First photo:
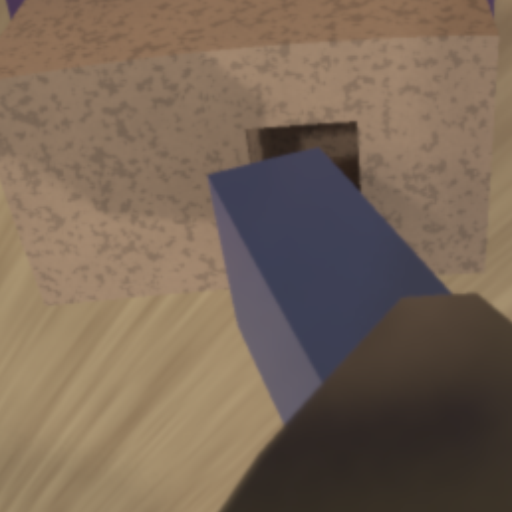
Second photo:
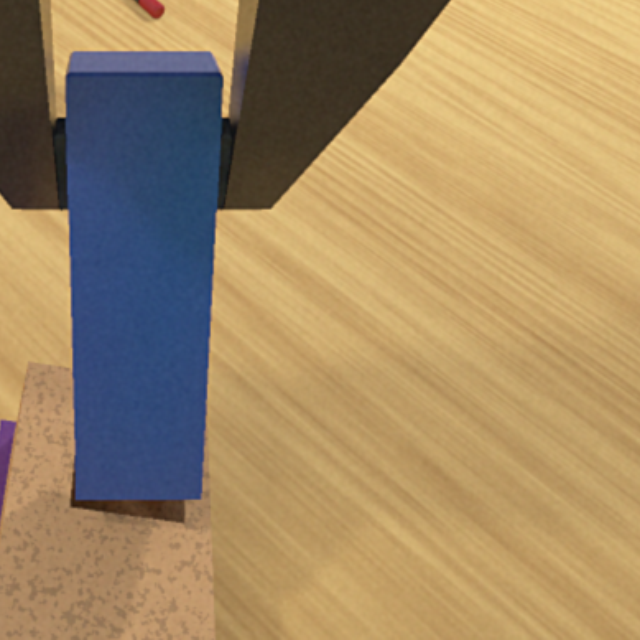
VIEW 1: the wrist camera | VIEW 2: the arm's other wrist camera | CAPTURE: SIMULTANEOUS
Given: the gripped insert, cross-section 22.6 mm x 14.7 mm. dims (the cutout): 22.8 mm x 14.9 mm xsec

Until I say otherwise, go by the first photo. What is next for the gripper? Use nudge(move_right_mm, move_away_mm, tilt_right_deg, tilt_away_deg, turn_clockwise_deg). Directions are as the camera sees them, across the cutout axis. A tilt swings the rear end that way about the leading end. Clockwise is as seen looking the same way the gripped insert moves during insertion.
nudge(4.2, -0.5, -17, 14, 1)
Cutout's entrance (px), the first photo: (307, 193)
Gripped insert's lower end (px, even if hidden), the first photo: (274, 237)
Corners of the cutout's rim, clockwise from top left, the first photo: (245, 129), (357, 121), (364, 252), (264, 259)
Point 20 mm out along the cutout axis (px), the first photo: (305, 288)
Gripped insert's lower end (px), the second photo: (137, 474)
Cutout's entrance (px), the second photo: (129, 481)
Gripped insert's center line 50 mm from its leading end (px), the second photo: (140, 231)
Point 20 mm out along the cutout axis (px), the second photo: (151, 424)
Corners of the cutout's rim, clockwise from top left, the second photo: (75, 440), (184, 457), (185, 523), (69, 507)
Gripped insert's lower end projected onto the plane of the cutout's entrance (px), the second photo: (127, 500)
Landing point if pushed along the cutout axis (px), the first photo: (278, 195)
